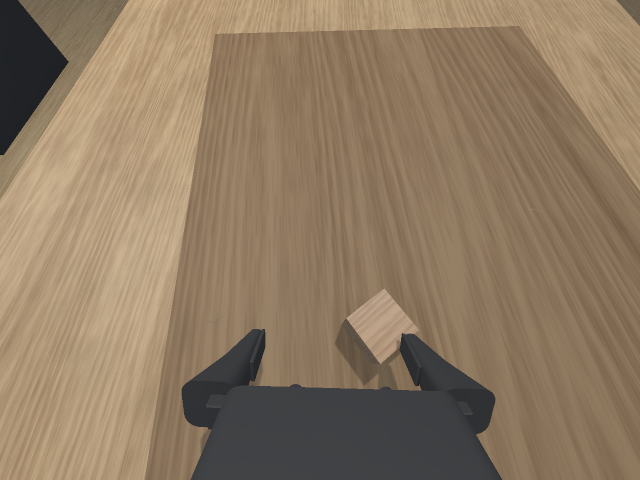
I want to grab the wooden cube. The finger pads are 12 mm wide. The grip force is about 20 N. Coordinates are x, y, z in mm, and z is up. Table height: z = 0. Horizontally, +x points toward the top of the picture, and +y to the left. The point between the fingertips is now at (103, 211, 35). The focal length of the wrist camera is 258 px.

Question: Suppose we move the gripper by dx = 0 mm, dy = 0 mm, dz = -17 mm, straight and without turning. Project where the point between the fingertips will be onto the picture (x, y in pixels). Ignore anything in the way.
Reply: (331, 341)

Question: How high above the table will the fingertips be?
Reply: 18 mm

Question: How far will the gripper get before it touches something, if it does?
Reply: About 1 mm
